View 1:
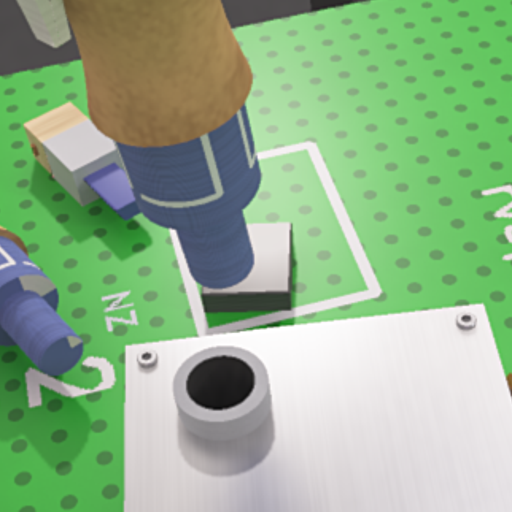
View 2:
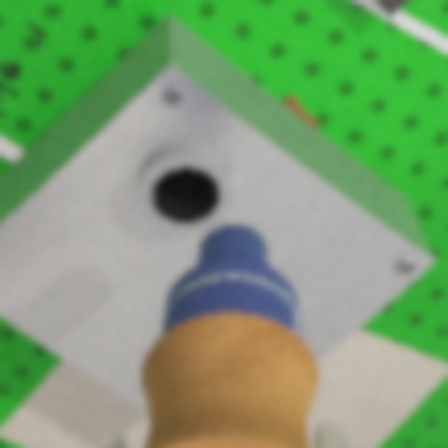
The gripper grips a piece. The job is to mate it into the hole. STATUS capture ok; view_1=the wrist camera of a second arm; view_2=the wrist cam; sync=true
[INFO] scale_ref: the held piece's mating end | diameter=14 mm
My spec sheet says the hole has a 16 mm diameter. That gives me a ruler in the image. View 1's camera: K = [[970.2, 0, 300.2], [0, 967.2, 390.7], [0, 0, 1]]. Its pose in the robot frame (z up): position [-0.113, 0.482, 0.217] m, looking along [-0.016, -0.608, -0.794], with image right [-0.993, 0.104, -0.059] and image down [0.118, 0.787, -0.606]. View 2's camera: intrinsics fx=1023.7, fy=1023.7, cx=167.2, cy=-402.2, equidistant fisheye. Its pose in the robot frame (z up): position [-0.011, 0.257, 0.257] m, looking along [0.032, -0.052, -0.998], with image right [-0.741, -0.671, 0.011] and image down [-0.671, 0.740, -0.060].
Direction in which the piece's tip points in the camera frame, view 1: [0.14, 0.57, 0.81]
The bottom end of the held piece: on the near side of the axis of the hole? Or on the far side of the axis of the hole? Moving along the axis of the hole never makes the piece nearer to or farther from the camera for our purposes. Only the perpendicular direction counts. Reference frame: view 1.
Far side
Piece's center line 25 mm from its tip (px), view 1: [195, 175]
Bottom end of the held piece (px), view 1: [222, 265]
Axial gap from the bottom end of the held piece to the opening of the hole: 29.0 mm
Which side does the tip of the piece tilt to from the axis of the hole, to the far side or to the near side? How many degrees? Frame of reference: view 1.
Far side, 1°
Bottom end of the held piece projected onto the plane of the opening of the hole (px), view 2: [224, 184]
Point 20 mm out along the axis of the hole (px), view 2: [188, 240]
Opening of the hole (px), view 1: [220, 382]
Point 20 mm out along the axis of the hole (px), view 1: [208, 324]
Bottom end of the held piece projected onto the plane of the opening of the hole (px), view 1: [237, 353]
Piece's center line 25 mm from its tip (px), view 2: [231, 316]
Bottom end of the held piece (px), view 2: [233, 250]
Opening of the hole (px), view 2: [185, 195]
